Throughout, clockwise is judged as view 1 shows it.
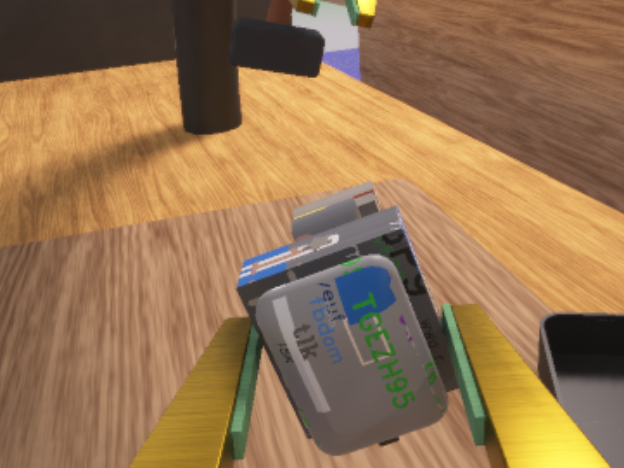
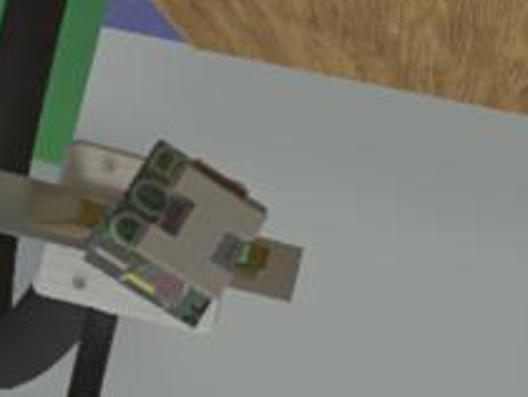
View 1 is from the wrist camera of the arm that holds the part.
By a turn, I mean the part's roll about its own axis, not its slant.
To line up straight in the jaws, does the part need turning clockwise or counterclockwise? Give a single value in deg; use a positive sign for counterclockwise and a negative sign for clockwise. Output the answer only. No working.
-18.2
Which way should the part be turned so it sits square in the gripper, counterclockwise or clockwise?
Clockwise
